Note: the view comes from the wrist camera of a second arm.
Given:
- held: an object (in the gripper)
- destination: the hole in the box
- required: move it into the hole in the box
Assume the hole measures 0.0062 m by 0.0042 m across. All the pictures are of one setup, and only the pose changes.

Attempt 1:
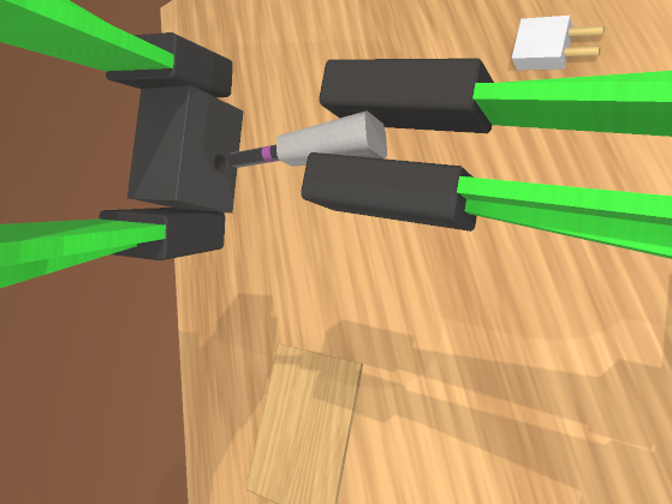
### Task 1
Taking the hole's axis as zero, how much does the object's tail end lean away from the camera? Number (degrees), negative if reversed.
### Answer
2
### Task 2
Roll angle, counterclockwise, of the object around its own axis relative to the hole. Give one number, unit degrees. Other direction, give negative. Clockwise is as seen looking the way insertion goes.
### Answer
-2
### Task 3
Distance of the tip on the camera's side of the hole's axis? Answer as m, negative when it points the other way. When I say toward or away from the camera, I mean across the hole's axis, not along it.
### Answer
0.0043
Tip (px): [233, 160]
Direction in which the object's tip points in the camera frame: [-0.83, 0.13, 0.55]

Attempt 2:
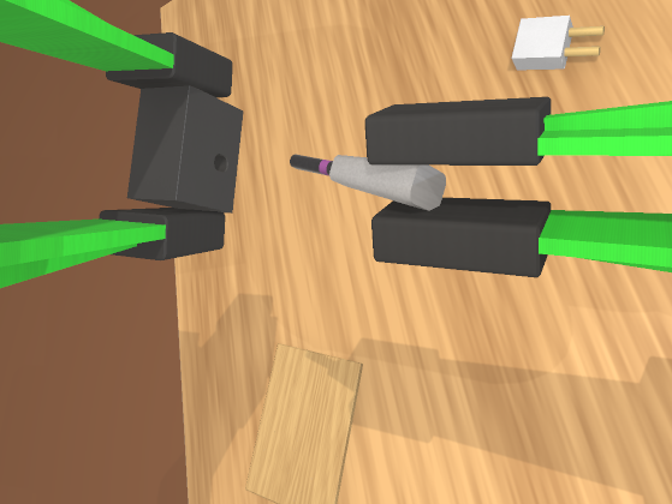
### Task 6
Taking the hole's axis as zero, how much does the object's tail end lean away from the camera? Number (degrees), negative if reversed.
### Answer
-14
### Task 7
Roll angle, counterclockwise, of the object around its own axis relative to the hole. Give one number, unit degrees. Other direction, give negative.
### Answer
-4
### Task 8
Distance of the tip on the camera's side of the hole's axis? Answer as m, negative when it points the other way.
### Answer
-0.0062
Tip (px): [296, 161]
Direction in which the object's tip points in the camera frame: [-0.65, -0.18, 0.74]

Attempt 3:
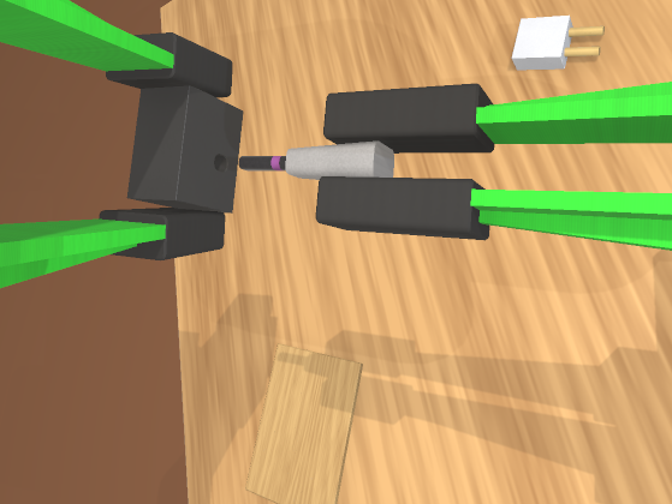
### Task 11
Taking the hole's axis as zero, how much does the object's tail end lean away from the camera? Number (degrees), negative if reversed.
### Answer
0
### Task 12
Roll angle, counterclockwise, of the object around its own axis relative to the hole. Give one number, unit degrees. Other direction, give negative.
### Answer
0
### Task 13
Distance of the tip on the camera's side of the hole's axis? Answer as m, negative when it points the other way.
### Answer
0.0000
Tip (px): [243, 163]
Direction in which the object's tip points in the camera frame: [-0.82, -0.02, 0.58]

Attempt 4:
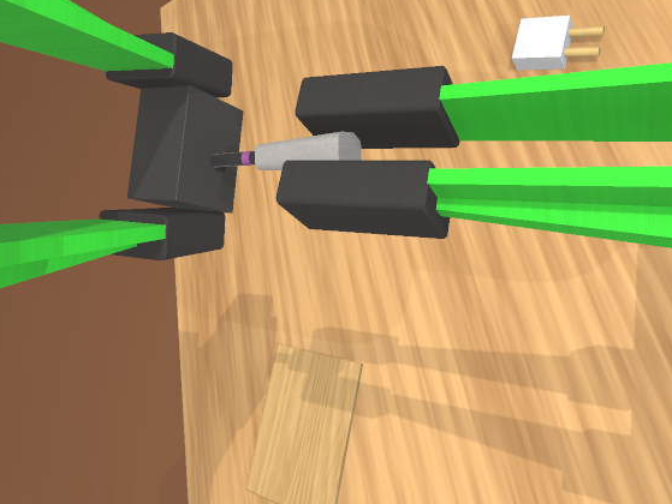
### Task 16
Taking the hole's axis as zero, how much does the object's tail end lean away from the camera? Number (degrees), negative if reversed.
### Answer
0
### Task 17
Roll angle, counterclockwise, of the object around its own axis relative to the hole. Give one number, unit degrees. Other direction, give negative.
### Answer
11
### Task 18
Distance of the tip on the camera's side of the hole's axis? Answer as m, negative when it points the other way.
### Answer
0.0030
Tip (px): [215, 160]
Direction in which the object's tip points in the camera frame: [-0.82, 0.03, 0.57]
